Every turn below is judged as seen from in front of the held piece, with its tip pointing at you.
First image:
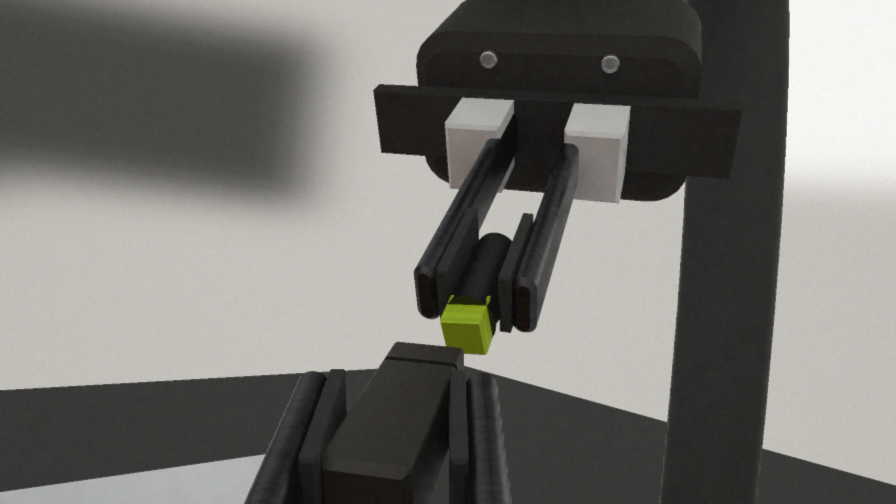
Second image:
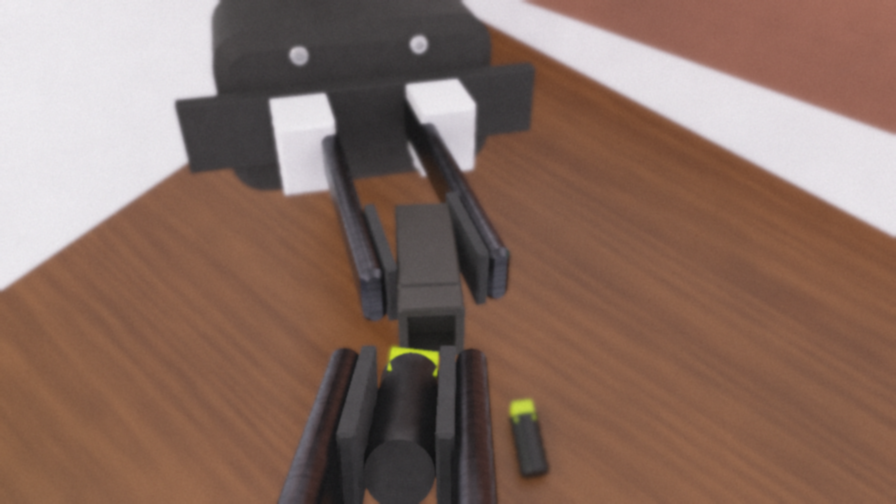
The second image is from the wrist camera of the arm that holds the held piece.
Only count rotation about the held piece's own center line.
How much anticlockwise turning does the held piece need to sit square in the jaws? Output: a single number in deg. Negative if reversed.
-7
